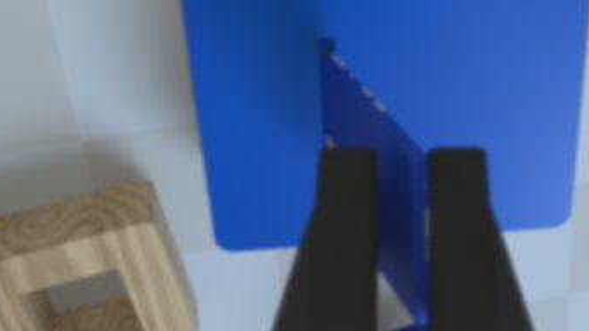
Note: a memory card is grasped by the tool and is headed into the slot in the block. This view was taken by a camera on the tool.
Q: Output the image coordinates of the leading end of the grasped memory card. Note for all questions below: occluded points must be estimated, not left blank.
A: [332, 129]
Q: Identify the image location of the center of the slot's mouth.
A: [329, 106]
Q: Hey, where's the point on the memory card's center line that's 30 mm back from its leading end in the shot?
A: [415, 235]
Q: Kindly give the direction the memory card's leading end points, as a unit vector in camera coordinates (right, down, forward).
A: [-0.39, -0.34, 0.86]
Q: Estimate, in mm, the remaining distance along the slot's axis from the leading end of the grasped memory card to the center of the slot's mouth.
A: 4 mm
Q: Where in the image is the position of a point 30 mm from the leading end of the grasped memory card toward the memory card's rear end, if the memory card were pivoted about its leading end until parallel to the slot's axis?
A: [342, 276]
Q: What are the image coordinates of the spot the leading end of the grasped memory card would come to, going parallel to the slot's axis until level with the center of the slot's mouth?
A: [330, 113]
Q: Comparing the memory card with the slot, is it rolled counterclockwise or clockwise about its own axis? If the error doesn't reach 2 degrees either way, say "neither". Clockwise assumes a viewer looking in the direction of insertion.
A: neither
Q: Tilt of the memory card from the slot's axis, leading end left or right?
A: Left
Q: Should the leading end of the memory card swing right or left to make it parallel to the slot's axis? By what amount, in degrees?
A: Right, 18 degrees
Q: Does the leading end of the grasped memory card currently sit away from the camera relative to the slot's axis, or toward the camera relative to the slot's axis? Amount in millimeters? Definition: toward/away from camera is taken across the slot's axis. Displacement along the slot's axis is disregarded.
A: Away, 1 mm
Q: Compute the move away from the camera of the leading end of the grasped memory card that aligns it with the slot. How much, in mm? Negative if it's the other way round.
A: -1
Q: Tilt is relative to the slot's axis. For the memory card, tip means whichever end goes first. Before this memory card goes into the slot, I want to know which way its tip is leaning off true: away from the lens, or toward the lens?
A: Away from the lens
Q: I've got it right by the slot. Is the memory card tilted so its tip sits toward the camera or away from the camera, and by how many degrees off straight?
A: Tip away from the camera, 8°
